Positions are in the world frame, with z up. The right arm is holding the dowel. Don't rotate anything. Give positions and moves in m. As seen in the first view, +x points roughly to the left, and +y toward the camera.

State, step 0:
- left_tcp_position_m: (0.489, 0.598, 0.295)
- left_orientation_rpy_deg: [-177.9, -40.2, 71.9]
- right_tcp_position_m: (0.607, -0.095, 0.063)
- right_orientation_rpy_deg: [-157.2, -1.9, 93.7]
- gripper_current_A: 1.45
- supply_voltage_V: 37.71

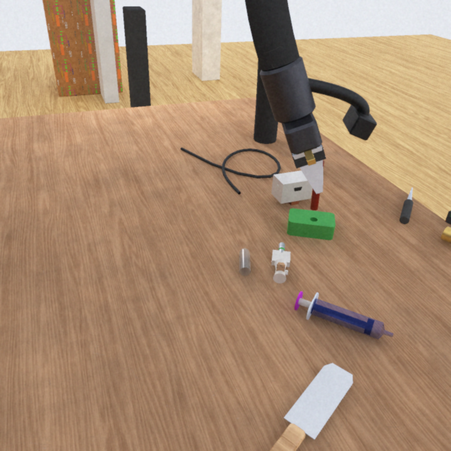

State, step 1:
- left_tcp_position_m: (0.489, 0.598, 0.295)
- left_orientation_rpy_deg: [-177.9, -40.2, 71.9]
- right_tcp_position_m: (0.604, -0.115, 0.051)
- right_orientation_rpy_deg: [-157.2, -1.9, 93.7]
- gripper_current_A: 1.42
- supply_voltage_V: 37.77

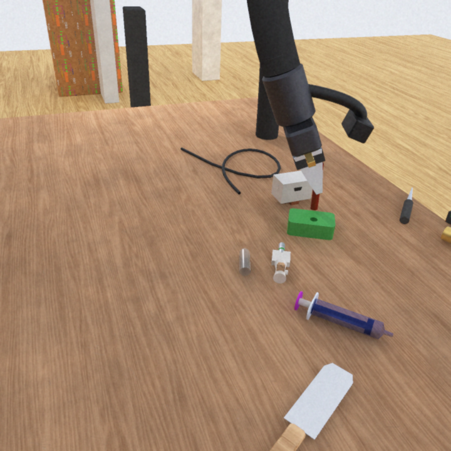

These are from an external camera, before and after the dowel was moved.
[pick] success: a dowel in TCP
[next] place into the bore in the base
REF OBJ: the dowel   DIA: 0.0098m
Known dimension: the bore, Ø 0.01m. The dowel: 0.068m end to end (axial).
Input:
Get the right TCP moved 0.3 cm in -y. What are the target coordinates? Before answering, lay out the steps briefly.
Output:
Now at (0.604, -0.115, 0.051)
Move by (0.000, -0.003, 0.000)
x: 0.604 + 0.000 = 0.604
y: -0.115 - 0.003 = -0.118
z: 0.051 + 0.000 = 0.051
=> (0.604, -0.118, 0.051)
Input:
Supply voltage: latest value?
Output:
37.77 V
